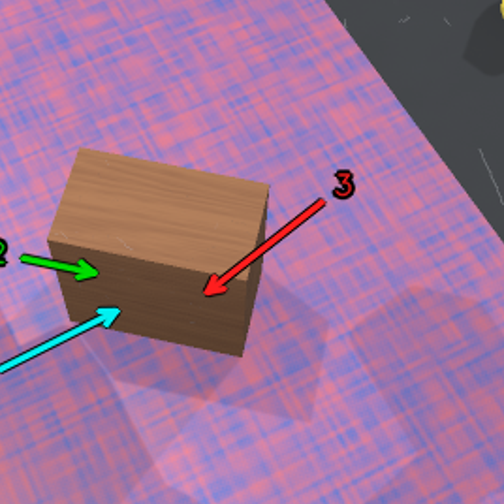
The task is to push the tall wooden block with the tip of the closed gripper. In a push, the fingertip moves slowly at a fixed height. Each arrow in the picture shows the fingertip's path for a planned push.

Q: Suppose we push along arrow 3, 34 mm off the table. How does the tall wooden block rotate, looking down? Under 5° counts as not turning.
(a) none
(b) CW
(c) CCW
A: b
